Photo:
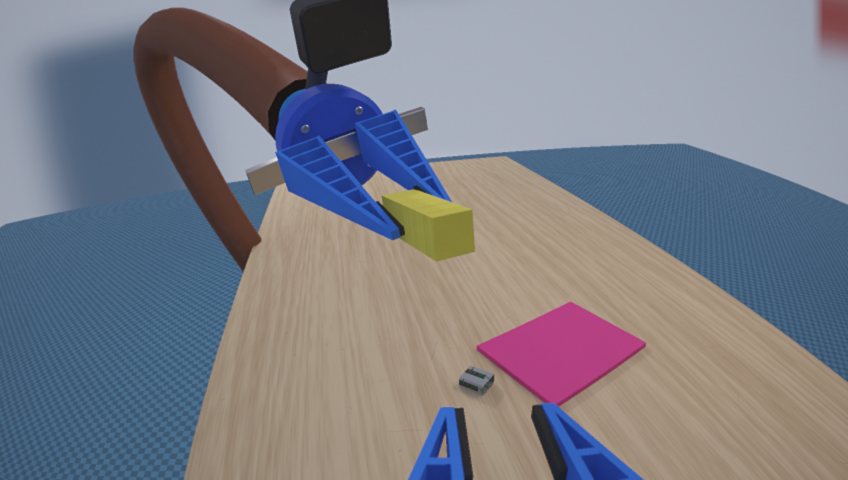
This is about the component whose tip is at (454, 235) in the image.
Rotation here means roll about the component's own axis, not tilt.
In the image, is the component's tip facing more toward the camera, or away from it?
toward

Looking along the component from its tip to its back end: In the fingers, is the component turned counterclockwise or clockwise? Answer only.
clockwise
